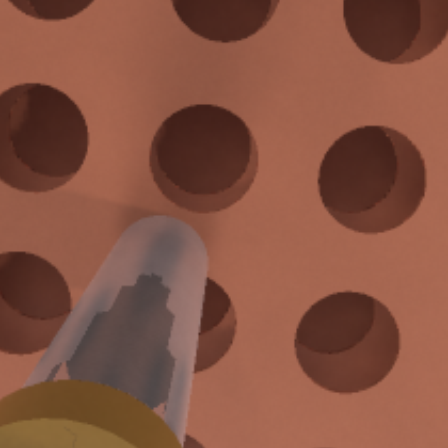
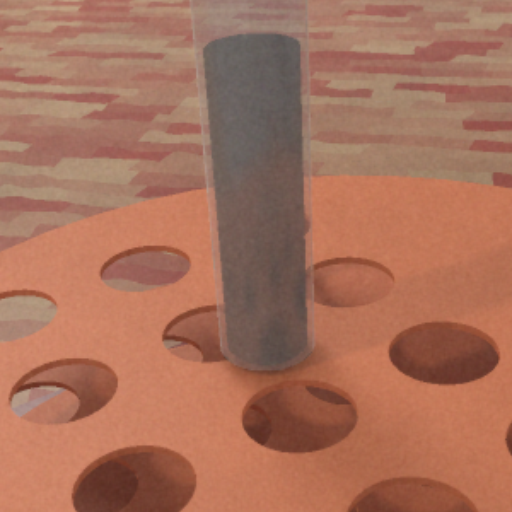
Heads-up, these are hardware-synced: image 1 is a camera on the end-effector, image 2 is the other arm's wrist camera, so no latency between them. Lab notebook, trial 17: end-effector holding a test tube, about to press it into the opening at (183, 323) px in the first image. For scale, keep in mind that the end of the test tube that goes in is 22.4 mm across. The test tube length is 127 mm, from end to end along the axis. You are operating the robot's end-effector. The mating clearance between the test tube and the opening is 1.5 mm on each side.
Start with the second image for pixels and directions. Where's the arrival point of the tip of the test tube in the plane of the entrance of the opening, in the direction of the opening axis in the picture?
(267, 349)
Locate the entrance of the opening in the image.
(213, 332)
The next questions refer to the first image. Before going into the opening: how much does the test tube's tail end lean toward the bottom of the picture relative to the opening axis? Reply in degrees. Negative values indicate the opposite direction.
1
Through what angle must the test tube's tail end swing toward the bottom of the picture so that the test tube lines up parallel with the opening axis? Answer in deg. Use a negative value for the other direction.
-1
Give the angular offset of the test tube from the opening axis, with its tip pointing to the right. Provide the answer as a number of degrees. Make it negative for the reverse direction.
2
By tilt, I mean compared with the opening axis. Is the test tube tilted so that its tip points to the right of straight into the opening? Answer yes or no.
yes
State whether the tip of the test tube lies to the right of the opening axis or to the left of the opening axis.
left
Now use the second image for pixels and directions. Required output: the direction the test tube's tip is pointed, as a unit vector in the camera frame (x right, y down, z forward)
[0.06, 0.81, 0.58]
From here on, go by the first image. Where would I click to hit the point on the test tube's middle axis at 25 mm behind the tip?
(150, 288)
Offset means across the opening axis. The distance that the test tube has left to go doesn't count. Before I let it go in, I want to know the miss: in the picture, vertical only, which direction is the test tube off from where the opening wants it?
Up
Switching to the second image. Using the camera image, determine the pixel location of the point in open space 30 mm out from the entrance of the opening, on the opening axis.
(199, 223)
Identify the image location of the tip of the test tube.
(267, 347)
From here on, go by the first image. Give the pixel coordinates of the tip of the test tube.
(160, 261)
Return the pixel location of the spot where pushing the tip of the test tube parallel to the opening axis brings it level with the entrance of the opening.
(160, 261)
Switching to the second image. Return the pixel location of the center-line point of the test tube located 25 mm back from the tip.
(262, 253)
